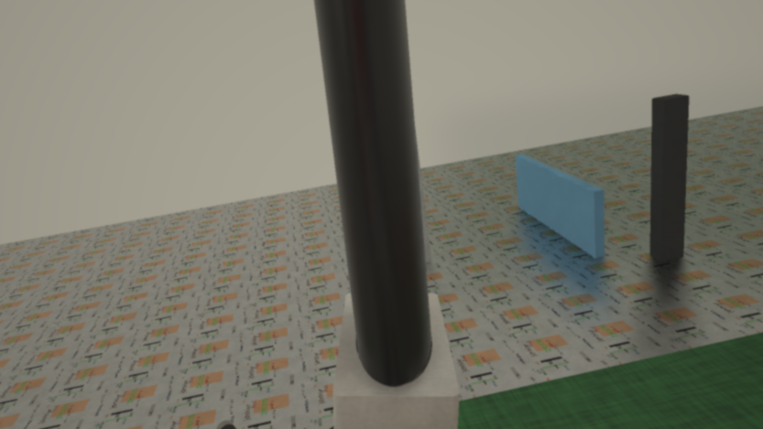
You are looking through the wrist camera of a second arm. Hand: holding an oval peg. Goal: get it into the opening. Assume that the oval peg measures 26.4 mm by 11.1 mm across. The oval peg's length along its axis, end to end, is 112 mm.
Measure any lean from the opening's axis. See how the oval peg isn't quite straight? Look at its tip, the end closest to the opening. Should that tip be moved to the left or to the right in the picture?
Left
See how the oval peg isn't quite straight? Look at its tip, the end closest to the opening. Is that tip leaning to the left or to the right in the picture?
Right
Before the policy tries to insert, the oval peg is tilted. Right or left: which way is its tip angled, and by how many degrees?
Right, 5.7 degrees
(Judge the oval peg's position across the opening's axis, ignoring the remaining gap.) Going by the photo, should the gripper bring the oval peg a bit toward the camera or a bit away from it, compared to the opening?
A bit away from the camera, 2.2 mm.
